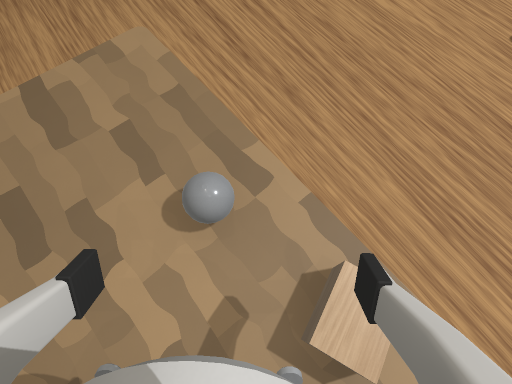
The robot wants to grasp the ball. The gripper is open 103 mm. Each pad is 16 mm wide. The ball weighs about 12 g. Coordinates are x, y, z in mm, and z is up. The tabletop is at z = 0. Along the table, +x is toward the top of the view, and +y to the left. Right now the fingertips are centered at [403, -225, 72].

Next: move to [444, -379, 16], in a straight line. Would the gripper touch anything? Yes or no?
No

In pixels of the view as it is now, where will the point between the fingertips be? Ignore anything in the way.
[477, 218]
